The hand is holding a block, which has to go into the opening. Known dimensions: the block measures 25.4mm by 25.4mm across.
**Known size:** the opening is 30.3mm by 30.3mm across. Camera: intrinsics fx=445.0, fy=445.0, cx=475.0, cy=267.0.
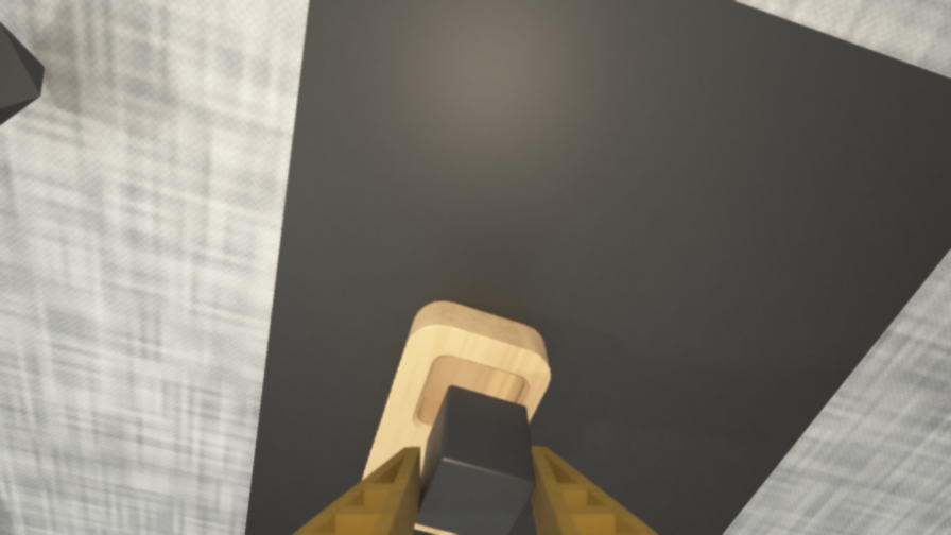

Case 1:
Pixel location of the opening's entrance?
[469, 403]
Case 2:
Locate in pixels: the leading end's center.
[475, 424]
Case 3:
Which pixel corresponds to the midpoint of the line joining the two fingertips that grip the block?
[475, 471]
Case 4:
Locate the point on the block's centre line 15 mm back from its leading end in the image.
[474, 463]
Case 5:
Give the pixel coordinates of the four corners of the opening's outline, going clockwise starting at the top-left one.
[439, 355], [528, 381], [496, 447], [413, 424]
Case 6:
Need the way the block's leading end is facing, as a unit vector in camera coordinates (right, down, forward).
[0.03, -0.41, 0.91]
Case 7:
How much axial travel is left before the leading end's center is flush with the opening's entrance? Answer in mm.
9.9 mm
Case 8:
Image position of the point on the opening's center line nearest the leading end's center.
[468, 425]
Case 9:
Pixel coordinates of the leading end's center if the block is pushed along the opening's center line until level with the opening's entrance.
[476, 403]
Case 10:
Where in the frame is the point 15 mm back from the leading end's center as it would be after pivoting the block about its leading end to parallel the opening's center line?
[474, 463]
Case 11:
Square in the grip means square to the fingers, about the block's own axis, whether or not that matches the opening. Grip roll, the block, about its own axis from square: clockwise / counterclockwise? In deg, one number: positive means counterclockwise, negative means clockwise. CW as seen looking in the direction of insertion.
-19
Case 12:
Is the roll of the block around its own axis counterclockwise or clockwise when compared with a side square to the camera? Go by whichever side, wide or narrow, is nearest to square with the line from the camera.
Clockwise
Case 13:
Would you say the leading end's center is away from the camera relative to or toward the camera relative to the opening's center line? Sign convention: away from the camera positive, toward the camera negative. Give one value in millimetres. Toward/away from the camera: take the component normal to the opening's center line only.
-0.5
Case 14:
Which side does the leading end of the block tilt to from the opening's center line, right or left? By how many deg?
0°
